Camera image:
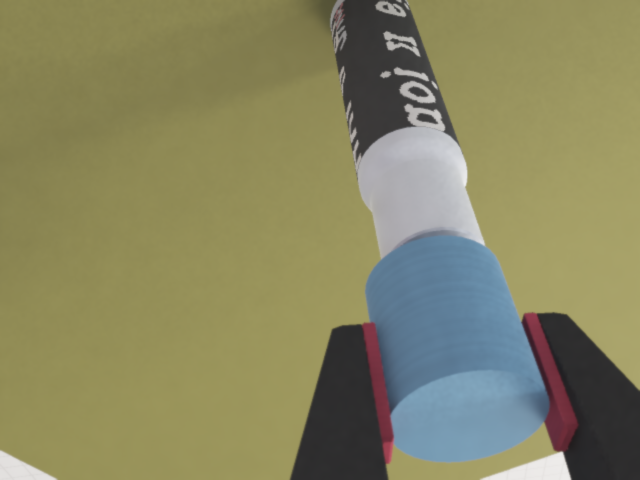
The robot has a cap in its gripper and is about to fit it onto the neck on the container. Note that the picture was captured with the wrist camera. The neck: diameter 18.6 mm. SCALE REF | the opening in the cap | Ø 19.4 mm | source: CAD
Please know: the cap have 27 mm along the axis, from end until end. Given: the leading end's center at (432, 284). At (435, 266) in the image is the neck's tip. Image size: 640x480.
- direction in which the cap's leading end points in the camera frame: [-0.07, -0.68, 0.73]
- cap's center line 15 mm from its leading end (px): (450, 353)
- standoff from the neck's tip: 4.1 mm
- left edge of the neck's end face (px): (385, 279)
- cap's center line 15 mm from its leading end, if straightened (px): (450, 354)
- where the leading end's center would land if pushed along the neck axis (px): (428, 267)
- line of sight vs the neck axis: 48 degrees

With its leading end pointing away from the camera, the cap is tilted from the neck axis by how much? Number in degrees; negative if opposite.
1
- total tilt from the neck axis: 1 degree
